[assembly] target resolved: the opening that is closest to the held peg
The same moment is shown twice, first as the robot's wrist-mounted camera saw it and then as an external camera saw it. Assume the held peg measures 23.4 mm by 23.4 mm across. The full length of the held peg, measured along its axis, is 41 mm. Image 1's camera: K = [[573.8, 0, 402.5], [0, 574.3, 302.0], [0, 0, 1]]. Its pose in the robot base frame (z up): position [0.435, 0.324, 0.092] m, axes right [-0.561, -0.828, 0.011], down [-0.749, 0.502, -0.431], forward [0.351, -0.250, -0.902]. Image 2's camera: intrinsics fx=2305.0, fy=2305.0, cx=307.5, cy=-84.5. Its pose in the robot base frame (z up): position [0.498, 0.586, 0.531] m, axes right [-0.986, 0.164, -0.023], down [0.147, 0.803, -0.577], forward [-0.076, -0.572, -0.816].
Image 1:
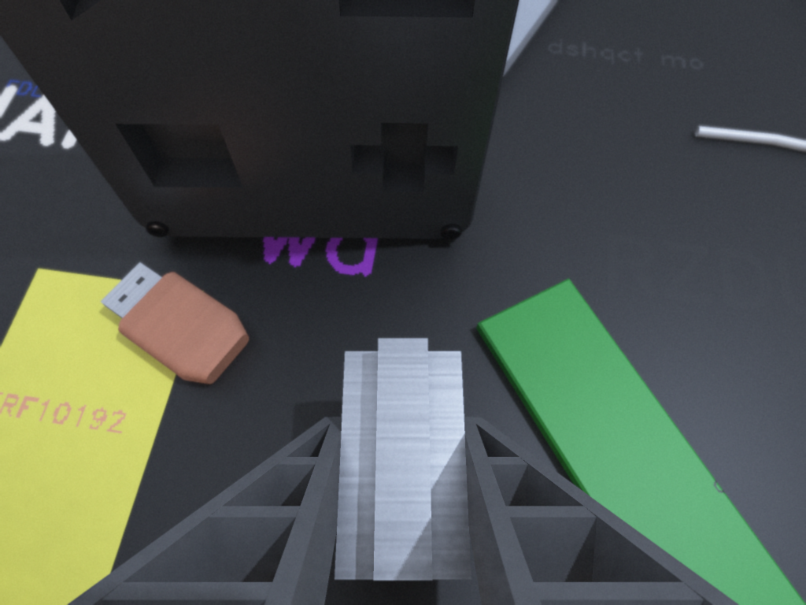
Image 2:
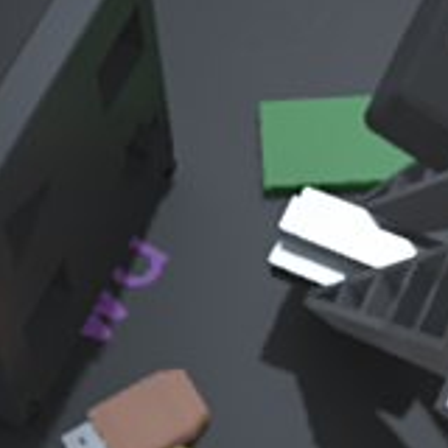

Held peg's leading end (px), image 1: (403, 359)
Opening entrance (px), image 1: (403, 160)
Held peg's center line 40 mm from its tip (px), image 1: (403, 569)
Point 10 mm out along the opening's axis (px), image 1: (403, 196)
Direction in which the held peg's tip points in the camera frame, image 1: [0.00, -0.91, 0.42]
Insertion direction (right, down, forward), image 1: [0.00, -0.90, 0.43]
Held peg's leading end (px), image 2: (288, 231)
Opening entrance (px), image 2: (137, 155)
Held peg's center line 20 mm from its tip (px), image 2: (357, 259)
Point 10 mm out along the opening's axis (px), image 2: (170, 168)
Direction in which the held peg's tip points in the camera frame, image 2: [-0.91, -0.33, 0.25]
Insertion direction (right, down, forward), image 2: [-0.91, -0.33, 0.26]
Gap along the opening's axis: 44.8 mm
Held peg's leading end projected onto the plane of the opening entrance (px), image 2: (140, 171)
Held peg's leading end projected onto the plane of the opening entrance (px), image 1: (403, 184)

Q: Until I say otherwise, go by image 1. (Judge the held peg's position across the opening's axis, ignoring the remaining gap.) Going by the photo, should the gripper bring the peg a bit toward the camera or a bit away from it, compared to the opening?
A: A bit toward the camera, 9.0 mm.

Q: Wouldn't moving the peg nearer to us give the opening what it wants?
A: Yes

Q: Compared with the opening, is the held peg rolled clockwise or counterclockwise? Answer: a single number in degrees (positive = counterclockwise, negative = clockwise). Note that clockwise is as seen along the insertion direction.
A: 1

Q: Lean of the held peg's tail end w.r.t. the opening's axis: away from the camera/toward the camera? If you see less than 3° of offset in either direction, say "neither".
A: neither

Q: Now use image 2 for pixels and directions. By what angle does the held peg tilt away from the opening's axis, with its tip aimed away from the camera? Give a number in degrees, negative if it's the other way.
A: 0
